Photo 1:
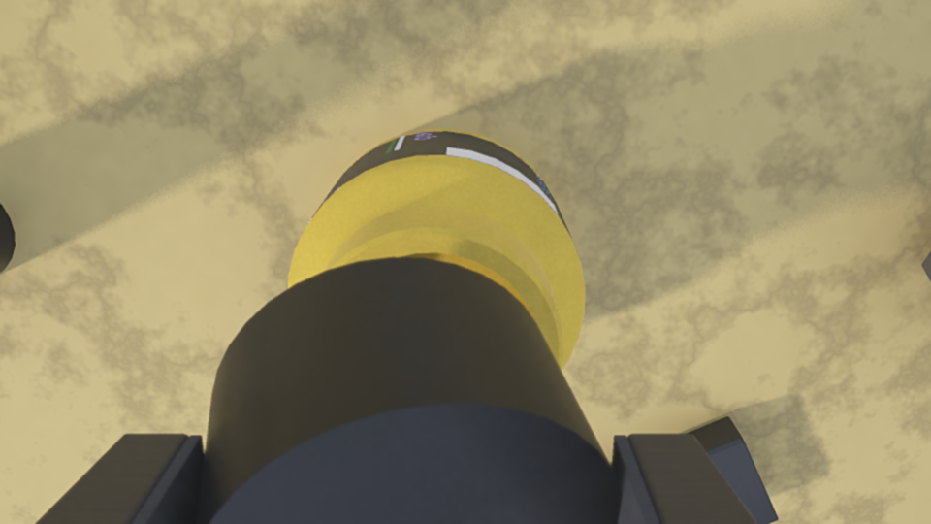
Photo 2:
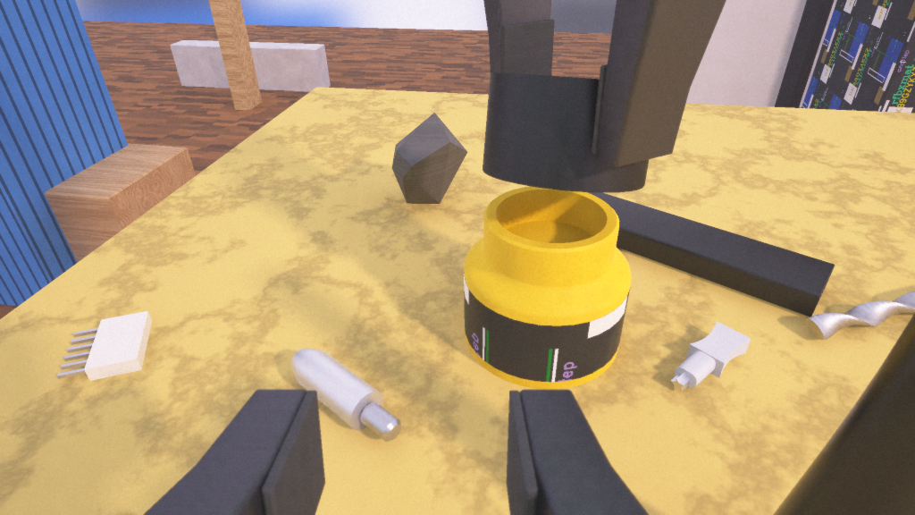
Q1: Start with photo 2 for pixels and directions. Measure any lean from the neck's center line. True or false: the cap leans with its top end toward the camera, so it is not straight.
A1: False
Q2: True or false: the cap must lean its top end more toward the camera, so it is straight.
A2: True
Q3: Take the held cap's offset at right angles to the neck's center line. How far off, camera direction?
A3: 5.8 mm too close to the camera.
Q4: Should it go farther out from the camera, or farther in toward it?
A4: Farther out from the camera, 5.8 mm.
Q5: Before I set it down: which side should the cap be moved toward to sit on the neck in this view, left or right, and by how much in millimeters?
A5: Left, 2.6 millimeters
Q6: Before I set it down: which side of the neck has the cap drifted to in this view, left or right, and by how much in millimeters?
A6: Right, 2.6 millimeters
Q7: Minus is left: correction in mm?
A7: -2.6 mm
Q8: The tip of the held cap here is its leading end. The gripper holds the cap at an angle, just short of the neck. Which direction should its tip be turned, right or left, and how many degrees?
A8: Right, 2 degrees
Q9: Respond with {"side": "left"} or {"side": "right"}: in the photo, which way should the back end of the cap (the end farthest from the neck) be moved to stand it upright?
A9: {"side": "left"}
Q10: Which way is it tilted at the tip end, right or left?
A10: left
